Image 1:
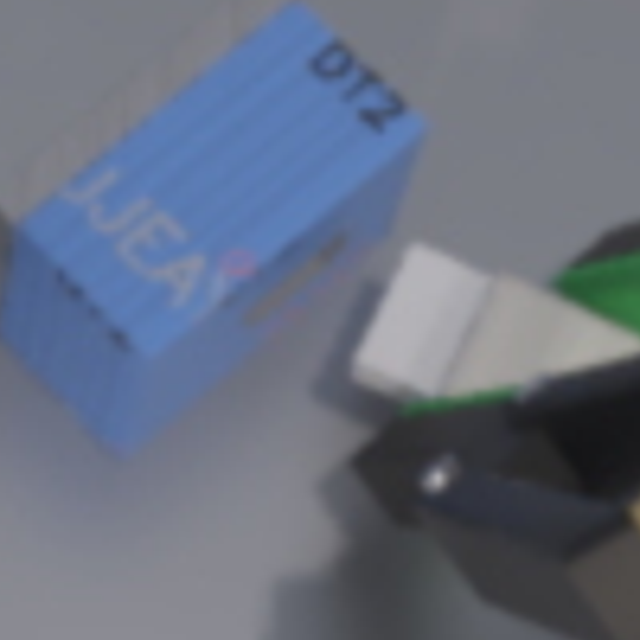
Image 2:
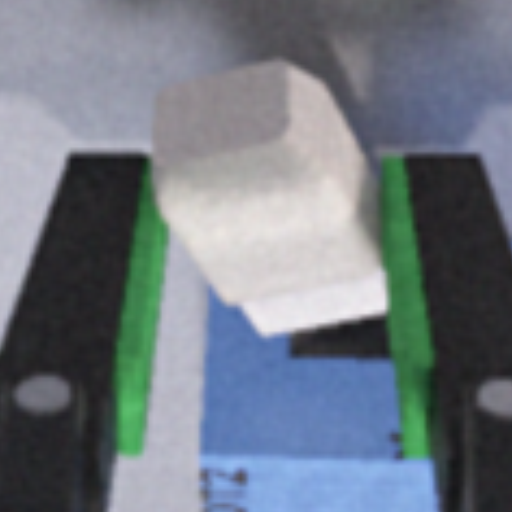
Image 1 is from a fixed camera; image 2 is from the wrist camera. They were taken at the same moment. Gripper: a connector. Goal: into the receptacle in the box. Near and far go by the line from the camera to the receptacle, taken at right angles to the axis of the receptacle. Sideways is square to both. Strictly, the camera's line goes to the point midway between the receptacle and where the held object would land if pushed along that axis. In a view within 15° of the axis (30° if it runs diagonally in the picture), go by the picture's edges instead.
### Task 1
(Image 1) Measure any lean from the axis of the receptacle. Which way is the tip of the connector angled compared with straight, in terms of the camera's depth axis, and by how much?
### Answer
Toward the camera, 7°
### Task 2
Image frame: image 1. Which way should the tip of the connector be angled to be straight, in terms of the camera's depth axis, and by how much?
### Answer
Away from the camera, 7°
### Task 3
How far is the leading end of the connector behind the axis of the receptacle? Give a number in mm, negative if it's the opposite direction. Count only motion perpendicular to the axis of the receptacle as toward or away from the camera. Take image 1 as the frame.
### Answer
0.1
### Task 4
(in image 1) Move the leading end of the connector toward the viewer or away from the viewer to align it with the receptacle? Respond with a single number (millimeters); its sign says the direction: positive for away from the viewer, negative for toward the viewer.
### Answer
-0.1
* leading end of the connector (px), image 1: [379, 314]
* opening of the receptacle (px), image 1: [296, 281]
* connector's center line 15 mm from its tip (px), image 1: [493, 367]
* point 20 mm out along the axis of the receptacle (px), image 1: [412, 397]
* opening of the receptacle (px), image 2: [363, 327]
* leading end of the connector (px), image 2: [332, 291]
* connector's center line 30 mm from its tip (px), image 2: [241, 146]
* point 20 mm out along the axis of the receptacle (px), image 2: [369, 231]
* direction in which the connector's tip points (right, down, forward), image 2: [0.36, 0.67, 0.65]
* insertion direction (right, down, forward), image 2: [0.01, 0.73, 0.68]
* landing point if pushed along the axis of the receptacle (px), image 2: [330, 338]
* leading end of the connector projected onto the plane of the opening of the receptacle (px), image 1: [321, 256]
